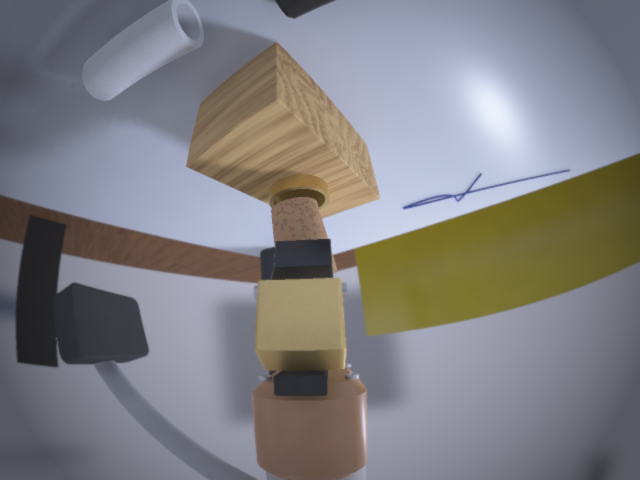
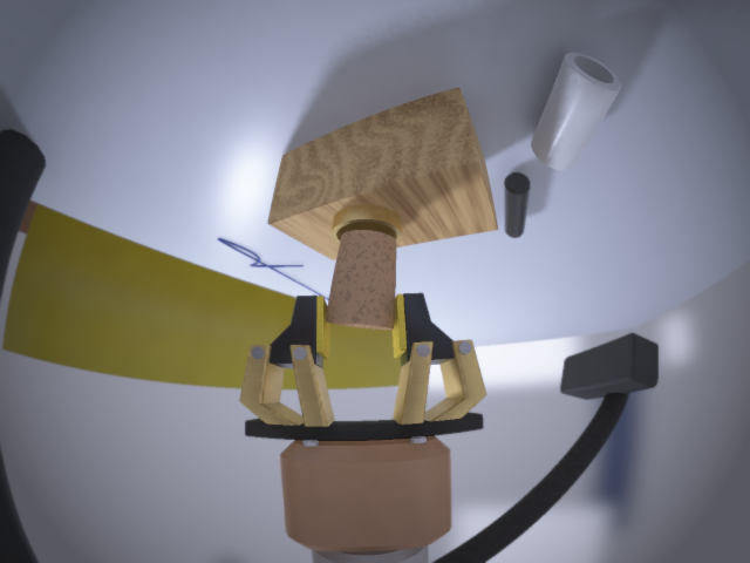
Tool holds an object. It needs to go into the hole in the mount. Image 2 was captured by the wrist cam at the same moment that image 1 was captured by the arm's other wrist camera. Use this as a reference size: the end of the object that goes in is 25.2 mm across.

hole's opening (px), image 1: (299, 202)
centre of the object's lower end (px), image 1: (294, 207)
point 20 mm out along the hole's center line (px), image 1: (303, 240)
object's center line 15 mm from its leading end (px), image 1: (300, 236)
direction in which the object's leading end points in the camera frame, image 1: [-0.22, -0.95, 0.24]
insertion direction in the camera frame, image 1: [-0.11, -0.94, 0.31]
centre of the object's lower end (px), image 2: (368, 240)
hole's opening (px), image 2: (366, 236)
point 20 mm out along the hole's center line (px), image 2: (365, 281)
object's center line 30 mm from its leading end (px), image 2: (360, 313)
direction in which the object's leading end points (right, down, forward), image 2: [0.10, -0.97, 0.20]
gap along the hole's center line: 3.1 mm
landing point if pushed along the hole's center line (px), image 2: (369, 233)
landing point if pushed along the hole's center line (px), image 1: (293, 201)

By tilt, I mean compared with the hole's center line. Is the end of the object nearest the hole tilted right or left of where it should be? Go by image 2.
right

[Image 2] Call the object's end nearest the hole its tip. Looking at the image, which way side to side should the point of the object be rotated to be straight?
Left

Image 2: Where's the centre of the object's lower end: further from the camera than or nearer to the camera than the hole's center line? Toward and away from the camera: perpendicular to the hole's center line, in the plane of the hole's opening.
nearer

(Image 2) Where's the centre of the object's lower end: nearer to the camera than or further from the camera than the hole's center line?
nearer

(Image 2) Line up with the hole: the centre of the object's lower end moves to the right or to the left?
left

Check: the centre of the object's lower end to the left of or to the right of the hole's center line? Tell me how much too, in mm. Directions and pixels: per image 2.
right, 0.9 mm

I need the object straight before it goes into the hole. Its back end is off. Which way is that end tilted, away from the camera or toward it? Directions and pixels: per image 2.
Away from the camera.
